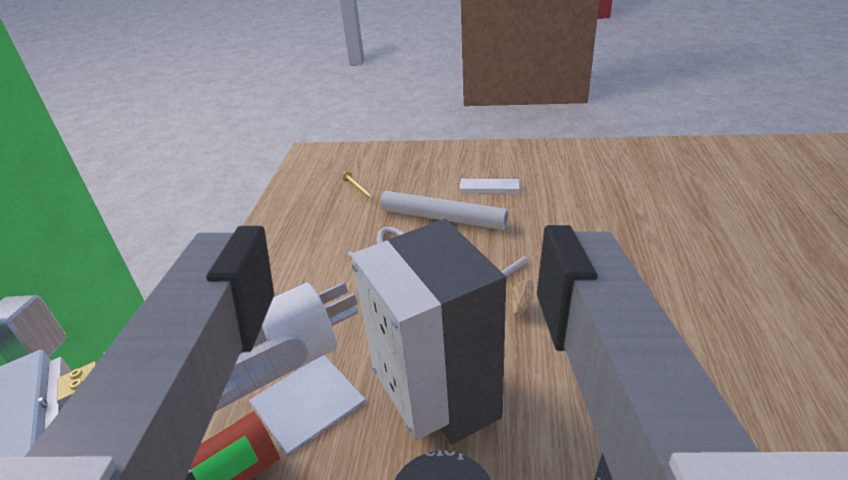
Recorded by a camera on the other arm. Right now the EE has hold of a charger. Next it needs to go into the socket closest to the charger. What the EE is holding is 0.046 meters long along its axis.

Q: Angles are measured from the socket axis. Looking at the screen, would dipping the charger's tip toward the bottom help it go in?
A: Yes
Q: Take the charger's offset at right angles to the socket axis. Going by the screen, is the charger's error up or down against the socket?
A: The error is up on the screen.
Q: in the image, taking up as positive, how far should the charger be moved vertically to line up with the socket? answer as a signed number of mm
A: -15.5 mm
